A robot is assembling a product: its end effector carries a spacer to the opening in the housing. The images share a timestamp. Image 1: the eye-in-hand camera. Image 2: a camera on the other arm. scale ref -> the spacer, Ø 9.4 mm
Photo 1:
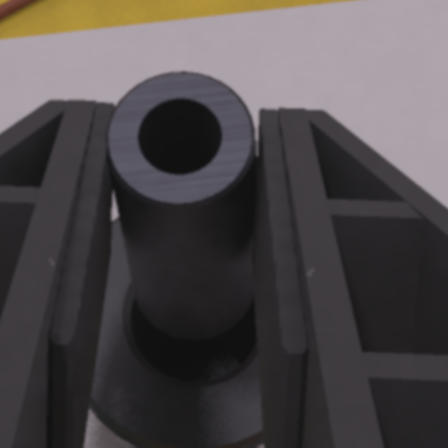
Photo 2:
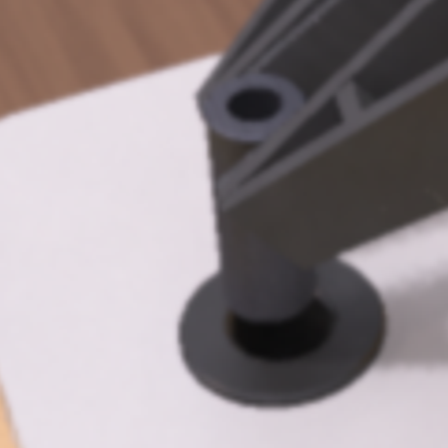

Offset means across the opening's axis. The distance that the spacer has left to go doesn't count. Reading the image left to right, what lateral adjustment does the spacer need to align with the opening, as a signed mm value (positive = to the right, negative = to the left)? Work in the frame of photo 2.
+1 mm
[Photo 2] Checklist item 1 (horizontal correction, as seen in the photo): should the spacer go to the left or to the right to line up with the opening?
Right
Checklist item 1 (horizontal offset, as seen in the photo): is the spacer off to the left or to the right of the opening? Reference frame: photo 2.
Left
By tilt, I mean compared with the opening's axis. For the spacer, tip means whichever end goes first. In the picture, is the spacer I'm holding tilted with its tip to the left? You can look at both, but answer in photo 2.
Yes
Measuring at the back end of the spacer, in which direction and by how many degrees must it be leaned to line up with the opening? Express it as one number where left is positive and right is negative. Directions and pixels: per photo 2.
+2°
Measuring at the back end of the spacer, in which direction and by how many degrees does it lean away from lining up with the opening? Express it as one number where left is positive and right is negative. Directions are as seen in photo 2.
-2°
